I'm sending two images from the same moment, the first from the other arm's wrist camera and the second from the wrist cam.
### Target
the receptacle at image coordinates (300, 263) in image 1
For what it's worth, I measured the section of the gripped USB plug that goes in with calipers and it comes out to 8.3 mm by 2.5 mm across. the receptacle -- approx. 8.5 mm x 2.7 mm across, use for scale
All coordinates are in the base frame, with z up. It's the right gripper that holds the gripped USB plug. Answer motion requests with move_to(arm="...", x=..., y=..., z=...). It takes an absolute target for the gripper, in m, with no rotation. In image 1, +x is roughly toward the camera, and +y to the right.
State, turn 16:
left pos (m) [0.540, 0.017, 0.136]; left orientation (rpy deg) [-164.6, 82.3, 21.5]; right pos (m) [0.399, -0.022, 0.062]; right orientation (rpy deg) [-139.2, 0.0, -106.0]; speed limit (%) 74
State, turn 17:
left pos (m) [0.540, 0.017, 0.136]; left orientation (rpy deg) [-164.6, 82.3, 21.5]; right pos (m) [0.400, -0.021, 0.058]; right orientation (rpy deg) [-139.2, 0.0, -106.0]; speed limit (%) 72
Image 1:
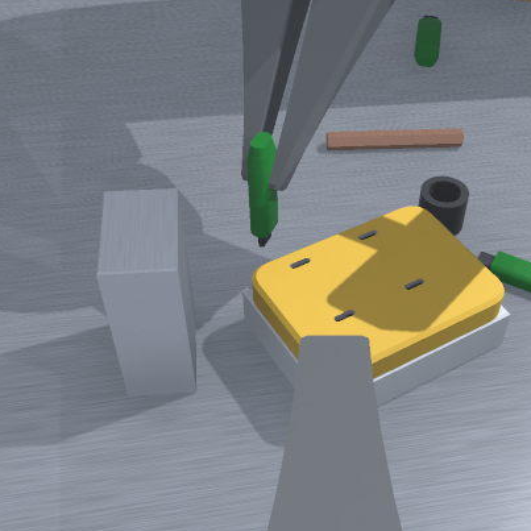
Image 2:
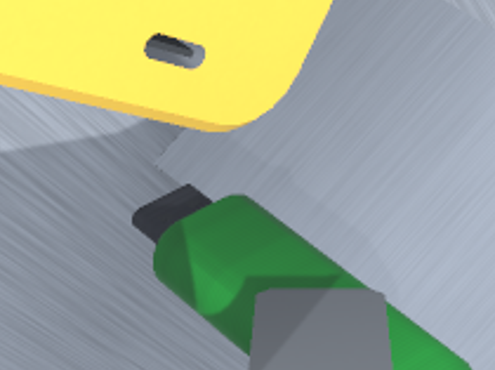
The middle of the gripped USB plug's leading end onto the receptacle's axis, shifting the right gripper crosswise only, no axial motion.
move_to(arm="right", x=0.409, y=-0.006, z=0.058)
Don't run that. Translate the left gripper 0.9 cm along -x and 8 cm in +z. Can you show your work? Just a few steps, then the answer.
Now at [0.540, 0.017, 0.136]
Move by [-0.009, 0.000, 0.080]
x: 0.540 - 0.009 = 0.531
y: 0.017 + 0.000 = 0.017
z: 0.136 + 0.080 = 0.216
Answer: move_to(arm="left", x=0.531, y=0.017, z=0.216)
